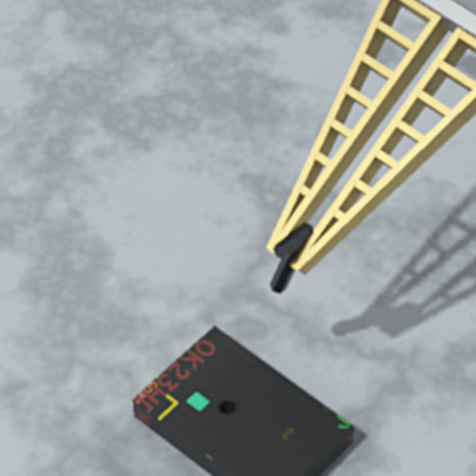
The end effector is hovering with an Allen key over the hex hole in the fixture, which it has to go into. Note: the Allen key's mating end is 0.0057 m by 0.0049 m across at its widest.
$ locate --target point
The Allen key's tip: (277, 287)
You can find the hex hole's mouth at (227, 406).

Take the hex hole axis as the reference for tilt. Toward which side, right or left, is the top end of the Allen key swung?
right
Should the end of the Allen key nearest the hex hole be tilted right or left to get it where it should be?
right
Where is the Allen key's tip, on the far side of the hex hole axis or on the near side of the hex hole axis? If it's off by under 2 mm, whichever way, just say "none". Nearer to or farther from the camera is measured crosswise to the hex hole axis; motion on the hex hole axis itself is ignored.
far side
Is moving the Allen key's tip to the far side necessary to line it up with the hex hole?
no
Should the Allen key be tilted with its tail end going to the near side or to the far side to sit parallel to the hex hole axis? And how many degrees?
4 degrees to the far side
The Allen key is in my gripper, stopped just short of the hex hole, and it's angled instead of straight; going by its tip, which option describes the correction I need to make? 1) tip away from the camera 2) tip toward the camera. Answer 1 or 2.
2
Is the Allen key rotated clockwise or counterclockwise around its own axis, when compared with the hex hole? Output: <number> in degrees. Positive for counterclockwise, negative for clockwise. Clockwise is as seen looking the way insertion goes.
-1
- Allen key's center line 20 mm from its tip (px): (293, 253)
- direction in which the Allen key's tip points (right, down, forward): [-0.28, 0.57, 0.77]
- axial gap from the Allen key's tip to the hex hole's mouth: 30.5 mm
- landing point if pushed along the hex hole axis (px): (276, 343)
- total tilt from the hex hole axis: 14 degrees
